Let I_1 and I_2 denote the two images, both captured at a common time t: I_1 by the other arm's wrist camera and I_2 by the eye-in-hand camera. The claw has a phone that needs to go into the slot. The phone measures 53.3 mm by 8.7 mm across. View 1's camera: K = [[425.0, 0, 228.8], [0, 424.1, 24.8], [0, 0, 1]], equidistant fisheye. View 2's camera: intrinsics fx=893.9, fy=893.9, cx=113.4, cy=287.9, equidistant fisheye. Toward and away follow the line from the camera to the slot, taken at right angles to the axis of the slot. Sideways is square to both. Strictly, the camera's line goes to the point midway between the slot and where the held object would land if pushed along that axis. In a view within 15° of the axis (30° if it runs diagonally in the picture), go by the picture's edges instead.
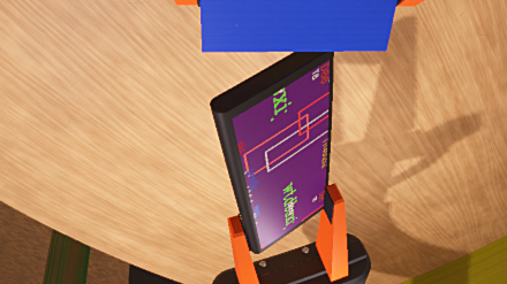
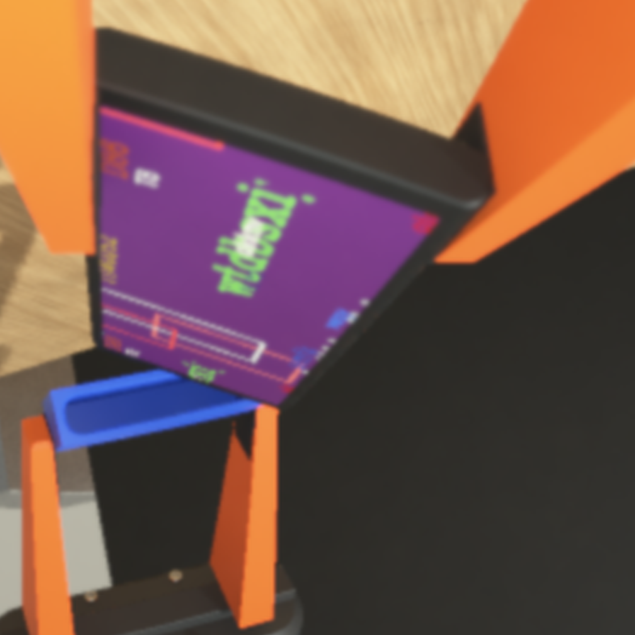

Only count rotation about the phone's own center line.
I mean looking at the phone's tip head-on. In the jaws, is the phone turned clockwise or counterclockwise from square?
counterclockwise
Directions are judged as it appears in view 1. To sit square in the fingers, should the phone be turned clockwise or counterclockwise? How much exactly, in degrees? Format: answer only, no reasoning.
clockwise, 19 deg
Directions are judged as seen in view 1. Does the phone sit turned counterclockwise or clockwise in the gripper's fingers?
counterclockwise
